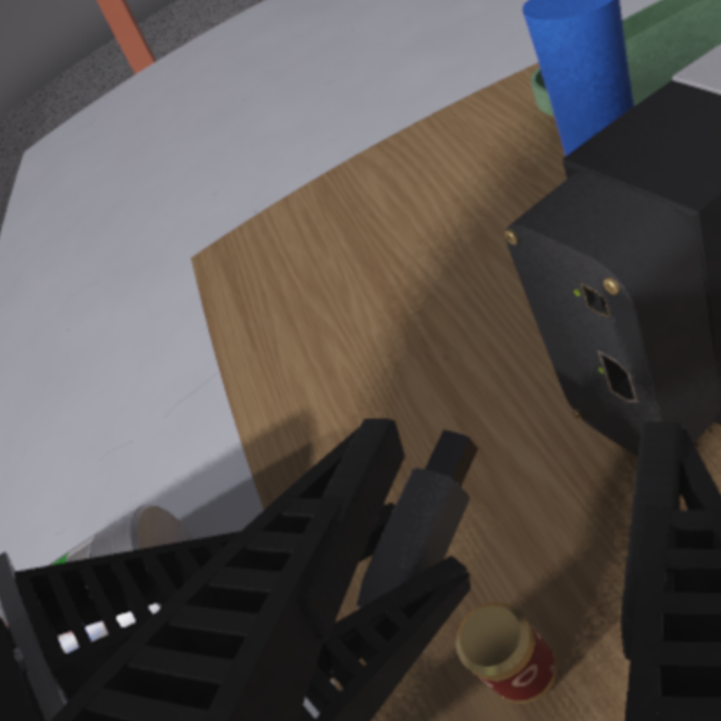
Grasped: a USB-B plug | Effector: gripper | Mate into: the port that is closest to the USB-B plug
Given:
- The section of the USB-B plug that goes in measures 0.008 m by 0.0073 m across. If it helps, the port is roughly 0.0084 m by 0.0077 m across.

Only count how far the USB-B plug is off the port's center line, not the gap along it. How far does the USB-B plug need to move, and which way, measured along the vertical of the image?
2 mm toward the top

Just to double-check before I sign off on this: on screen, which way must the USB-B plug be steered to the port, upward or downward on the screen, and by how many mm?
Upward, 2 mm

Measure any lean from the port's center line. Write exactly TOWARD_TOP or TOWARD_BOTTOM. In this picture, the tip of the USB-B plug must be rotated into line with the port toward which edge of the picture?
TOWARD_BOTTOM

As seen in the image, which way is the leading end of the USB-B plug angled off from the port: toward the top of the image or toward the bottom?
top

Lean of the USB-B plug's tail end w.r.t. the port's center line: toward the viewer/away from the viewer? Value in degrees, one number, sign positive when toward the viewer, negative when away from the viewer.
10

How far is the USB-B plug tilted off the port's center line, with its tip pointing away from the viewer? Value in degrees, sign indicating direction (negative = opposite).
10

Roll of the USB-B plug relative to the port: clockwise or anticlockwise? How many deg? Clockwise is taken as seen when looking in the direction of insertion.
anticlockwise, 1 degree

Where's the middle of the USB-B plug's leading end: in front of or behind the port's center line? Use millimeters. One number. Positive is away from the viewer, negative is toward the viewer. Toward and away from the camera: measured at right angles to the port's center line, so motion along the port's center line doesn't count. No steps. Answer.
8
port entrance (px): (596, 301)
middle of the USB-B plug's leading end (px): (462, 439)
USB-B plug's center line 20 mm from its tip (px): (428, 511)
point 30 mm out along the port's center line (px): (513, 379)

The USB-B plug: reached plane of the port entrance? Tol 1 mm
no
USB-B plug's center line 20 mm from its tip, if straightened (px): (405, 497)
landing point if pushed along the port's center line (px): (591, 315)
